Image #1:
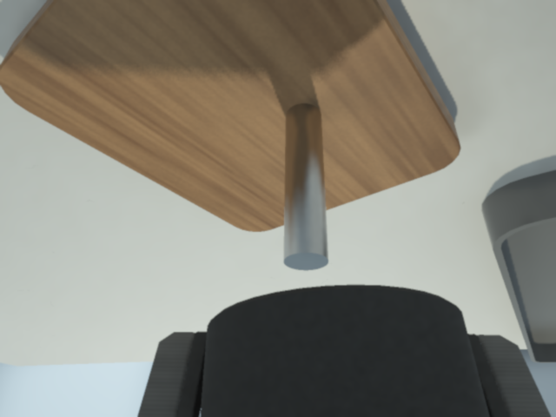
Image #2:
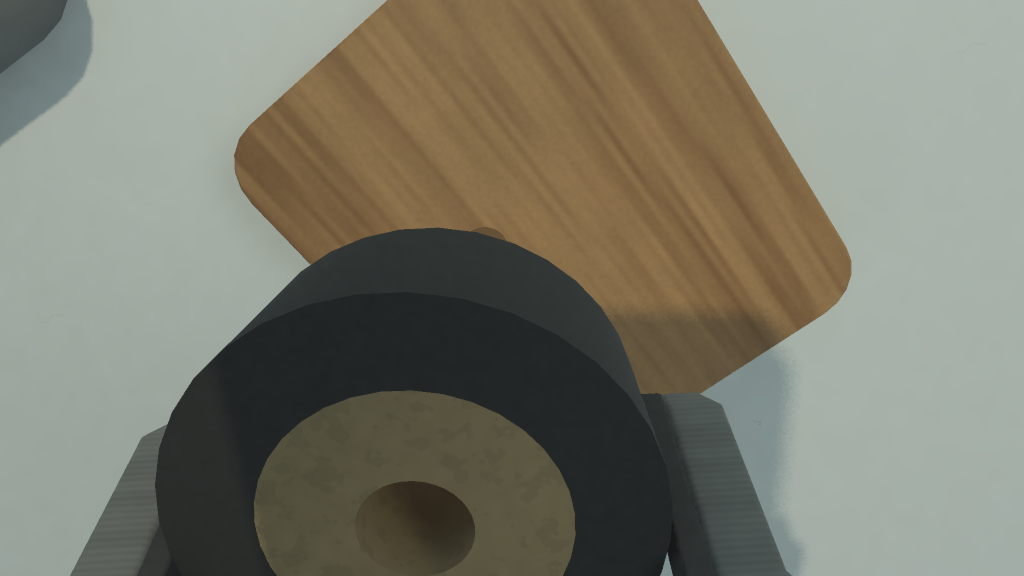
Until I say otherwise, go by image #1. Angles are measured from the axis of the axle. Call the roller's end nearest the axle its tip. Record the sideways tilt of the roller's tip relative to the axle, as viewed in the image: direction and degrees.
Left, 2°

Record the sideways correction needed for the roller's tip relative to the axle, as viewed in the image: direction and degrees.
Right, 2°

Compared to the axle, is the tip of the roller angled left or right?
Left.

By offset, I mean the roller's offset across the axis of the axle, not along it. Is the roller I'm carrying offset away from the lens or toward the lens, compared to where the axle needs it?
It's offset toward the lens.

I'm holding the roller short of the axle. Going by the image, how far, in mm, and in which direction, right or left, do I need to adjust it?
3.9 mm, left

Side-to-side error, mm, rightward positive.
3.9 mm
